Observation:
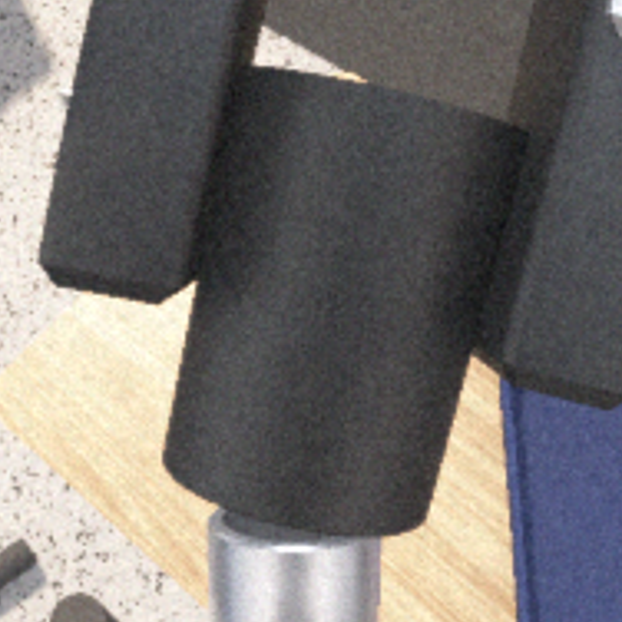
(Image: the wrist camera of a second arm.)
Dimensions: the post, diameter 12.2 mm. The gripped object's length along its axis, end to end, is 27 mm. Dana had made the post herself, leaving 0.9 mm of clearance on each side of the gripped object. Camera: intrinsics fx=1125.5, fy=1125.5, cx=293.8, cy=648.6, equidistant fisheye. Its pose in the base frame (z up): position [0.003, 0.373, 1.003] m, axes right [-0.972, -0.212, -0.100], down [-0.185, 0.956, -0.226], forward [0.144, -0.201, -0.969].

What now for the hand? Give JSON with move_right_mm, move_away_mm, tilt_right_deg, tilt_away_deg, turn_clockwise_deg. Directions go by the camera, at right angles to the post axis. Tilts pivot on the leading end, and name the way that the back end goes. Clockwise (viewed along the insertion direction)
{"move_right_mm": 0.0, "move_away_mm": 0.0, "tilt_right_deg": -12, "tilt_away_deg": 0, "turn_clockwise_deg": 0}
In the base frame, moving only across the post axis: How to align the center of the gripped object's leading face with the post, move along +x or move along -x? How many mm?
0.0 mm
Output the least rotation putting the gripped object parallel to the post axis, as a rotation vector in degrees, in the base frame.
[-3, 7, 10]
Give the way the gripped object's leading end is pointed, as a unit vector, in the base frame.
[0.11, 0.81, -0.58]
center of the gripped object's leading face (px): (294, 486)
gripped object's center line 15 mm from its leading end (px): (344, 273)
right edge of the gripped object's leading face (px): (425, 515)
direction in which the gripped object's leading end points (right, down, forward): [-0.22, 0.88, 0.42]
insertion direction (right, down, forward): [0.00, 0.90, 0.43]
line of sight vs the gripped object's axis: 74°
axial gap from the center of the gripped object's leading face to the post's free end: 2.2 mm
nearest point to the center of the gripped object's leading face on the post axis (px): (294, 486)
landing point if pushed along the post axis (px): (294, 517)
